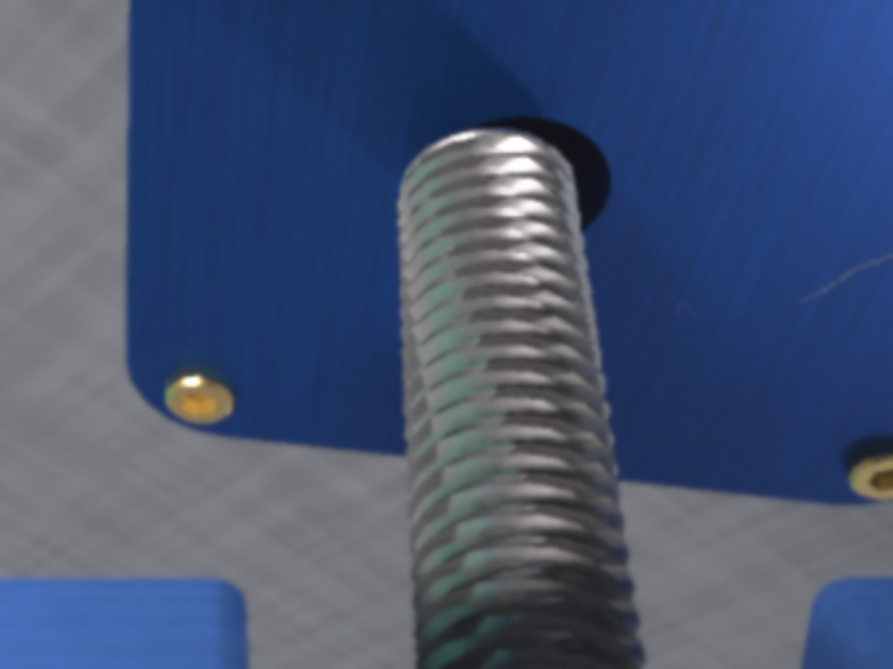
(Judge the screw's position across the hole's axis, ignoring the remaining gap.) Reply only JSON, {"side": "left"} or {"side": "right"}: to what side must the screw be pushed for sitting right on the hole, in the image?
{"side": "right"}

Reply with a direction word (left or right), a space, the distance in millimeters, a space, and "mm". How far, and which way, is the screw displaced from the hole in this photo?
left 1.9 mm

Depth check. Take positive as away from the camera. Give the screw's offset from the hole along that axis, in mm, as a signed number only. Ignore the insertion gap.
-2.5

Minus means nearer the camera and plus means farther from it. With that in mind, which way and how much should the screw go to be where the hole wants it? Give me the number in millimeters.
+2.5 mm

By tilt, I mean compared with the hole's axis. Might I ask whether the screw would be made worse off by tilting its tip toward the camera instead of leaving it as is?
Yes
